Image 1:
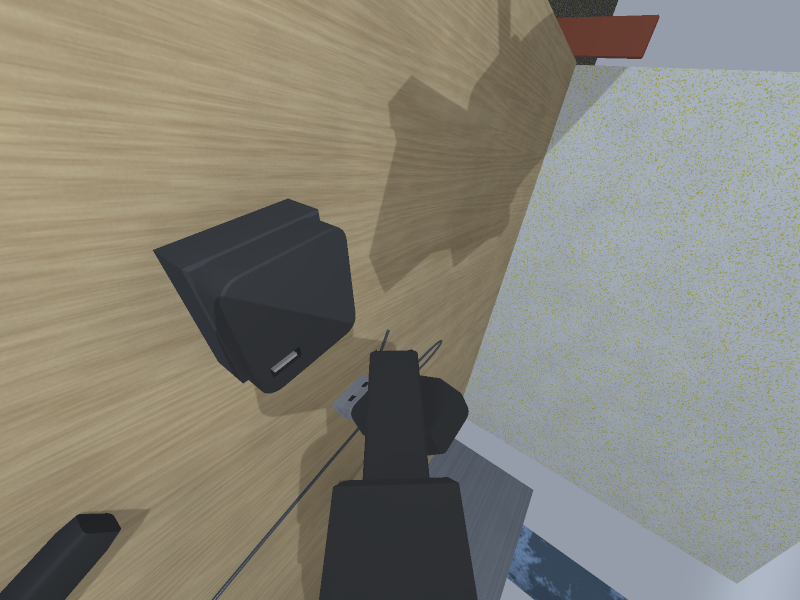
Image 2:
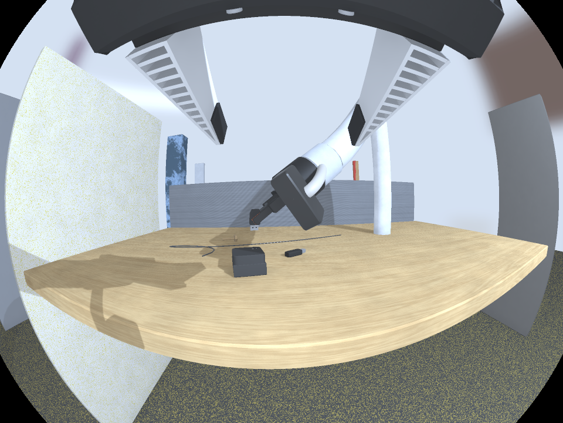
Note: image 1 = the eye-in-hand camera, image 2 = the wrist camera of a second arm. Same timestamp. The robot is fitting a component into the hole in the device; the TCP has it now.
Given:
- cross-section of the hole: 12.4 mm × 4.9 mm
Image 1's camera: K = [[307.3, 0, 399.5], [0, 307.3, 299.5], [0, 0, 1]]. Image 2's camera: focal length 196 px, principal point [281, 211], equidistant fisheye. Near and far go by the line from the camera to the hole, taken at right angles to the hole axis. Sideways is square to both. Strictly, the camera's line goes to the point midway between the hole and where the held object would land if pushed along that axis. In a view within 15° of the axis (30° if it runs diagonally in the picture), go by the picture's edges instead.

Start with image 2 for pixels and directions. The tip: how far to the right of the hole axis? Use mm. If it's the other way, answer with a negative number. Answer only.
1

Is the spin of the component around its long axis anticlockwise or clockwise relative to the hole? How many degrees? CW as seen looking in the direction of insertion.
anticlockwise, 0.3 deg

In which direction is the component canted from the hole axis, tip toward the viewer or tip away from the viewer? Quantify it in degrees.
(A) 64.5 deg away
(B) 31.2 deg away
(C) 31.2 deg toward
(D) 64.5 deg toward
B

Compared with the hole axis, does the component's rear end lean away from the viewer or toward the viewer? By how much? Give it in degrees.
toward, 31.2 deg

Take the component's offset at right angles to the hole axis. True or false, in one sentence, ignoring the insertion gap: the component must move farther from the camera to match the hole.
True, it must move farther from the camera.

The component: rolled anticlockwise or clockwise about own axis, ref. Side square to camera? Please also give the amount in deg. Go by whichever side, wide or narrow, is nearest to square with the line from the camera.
Hard to tell from this view: somewhere between 3.0 deg clockwise and 57.0 deg anticlockwise. I'd look again from closer, or from another side.
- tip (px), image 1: [350, 394]
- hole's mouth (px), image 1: [286, 361]
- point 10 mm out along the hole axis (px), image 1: [306, 376]
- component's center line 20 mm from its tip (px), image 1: [398, 407]
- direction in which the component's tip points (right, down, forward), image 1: [-0.68, 0.07, 0.73]
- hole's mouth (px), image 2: [254, 248]
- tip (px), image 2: [254, 229]
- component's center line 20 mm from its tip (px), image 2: [254, 219]
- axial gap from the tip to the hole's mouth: 32 mm
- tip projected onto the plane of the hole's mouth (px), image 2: [255, 249]
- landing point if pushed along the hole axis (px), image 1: [279, 344]

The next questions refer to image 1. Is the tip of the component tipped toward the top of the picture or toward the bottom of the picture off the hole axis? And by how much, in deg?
down, 10.3 deg

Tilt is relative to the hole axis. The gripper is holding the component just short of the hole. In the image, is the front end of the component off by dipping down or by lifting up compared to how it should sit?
down
